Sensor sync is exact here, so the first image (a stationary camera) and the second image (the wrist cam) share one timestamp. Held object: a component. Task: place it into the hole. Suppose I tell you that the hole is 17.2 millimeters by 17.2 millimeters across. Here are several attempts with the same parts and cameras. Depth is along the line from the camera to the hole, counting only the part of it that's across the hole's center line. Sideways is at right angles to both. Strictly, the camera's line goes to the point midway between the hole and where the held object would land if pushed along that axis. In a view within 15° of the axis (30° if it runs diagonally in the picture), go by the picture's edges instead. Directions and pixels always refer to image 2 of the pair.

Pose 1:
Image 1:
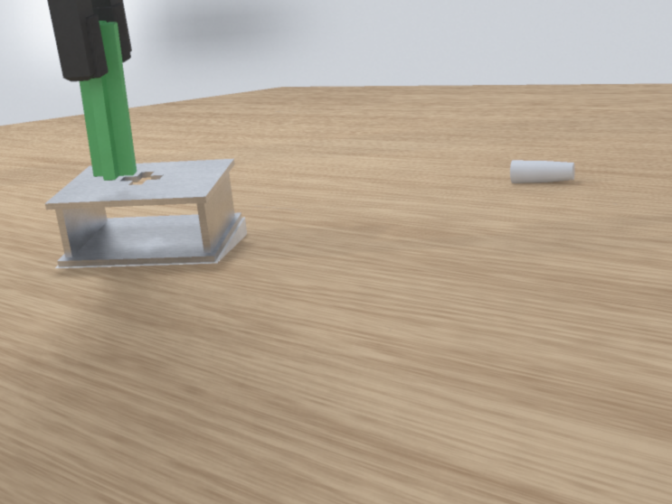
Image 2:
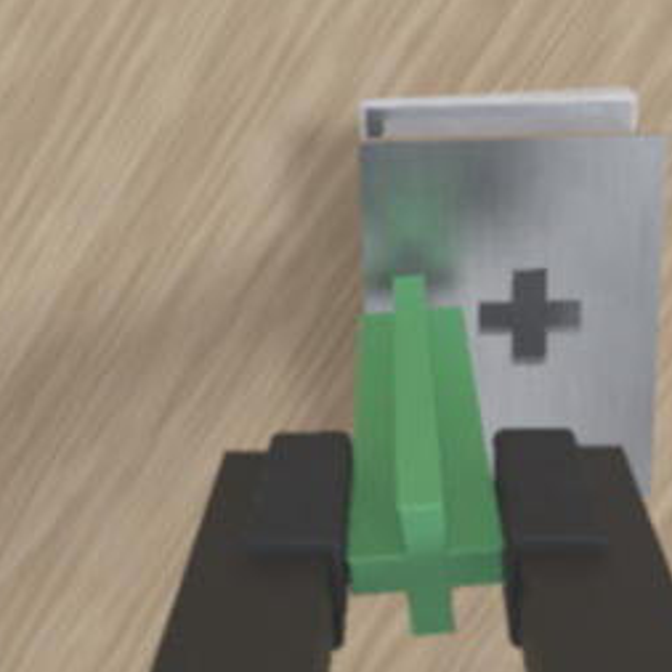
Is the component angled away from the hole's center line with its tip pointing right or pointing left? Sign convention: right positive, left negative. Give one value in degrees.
-1
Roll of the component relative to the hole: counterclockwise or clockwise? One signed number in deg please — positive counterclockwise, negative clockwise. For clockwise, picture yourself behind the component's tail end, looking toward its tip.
4
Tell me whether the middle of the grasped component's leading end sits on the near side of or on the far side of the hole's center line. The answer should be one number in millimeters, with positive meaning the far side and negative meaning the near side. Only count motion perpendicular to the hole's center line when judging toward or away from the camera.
-5.5
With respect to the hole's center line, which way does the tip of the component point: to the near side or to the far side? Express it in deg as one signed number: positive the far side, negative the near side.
-2
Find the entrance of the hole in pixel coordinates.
(529, 317)
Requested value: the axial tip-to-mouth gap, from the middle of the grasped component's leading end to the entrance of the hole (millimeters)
7.9

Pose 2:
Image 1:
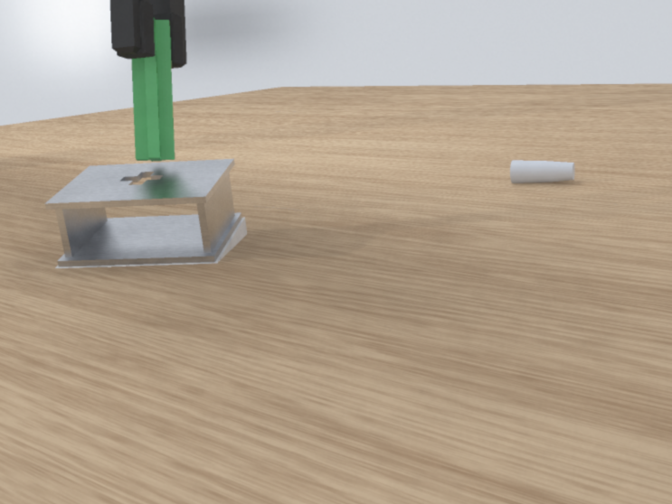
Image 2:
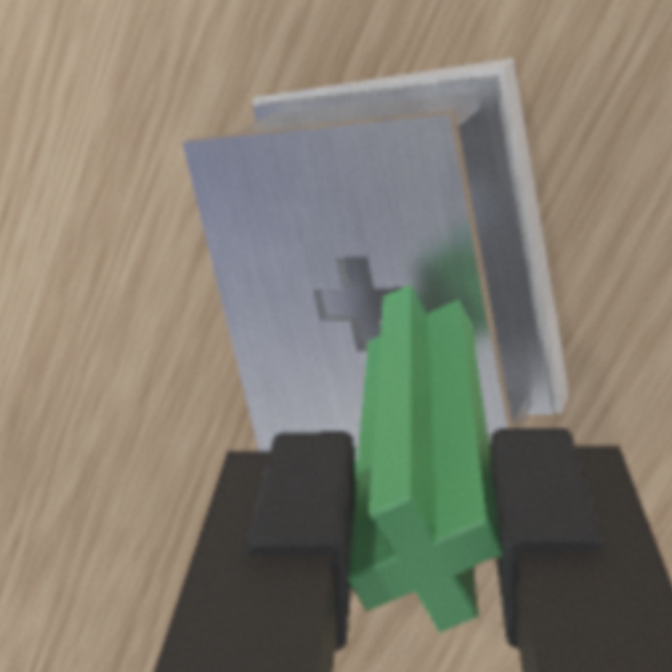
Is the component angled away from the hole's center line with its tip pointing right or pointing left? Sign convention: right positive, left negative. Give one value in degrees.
-14
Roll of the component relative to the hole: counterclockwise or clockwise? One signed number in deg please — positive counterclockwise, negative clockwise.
16
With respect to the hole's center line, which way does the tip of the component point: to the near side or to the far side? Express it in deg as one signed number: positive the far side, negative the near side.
16
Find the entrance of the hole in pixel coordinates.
(361, 304)
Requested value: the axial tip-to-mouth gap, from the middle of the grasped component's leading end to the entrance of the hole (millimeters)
4.1
